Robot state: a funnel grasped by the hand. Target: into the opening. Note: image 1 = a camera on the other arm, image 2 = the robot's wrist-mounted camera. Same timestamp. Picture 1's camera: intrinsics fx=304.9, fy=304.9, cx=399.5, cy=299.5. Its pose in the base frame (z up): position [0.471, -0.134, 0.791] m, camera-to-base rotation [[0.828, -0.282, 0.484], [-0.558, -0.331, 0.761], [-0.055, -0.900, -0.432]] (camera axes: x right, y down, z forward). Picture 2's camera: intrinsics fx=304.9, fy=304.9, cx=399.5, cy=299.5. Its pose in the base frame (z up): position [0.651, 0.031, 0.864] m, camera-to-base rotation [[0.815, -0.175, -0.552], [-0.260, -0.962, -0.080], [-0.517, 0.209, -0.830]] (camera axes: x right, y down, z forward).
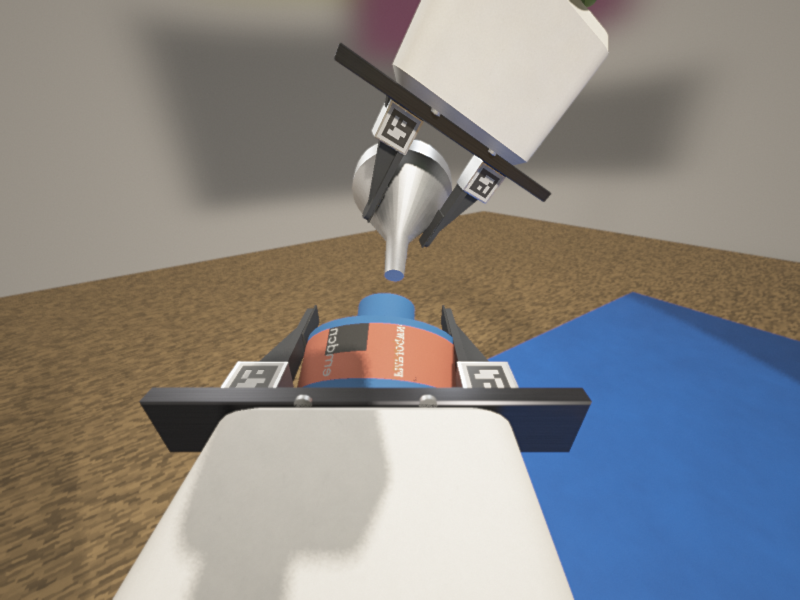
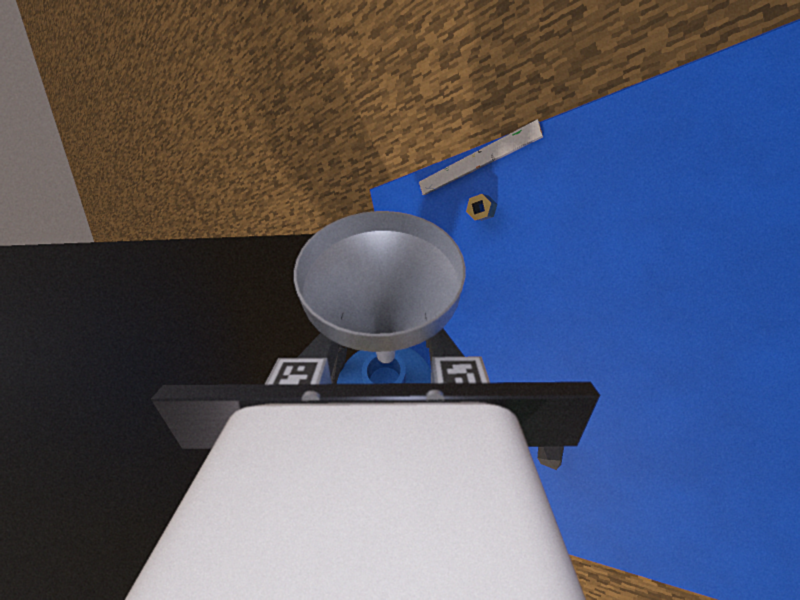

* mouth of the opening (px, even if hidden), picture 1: (386, 308)
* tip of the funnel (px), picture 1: (394, 275)
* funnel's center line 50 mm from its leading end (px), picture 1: (400, 208)
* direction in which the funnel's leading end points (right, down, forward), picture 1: [-0.07, 0.84, -0.53]
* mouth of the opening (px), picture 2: (383, 369)
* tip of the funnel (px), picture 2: (386, 354)
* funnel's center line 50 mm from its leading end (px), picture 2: (382, 298)
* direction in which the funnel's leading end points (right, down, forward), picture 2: [-0.01, 0.61, 0.79]
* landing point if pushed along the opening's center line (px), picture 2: (387, 371)
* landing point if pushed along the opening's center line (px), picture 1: (392, 309)
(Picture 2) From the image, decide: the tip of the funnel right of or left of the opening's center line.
right
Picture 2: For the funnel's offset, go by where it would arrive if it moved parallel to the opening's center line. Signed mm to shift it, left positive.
2.3 mm
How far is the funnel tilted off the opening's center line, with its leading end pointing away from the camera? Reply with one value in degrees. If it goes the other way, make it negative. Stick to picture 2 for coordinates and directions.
1
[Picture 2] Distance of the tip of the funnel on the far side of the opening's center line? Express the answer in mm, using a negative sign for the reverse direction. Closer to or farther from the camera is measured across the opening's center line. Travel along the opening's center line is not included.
-1.1
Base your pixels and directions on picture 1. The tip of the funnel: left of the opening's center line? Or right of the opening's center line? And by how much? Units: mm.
right, 2.5 mm
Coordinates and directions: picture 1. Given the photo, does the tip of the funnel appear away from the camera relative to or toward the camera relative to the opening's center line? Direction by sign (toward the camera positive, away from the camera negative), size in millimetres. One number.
-0.5
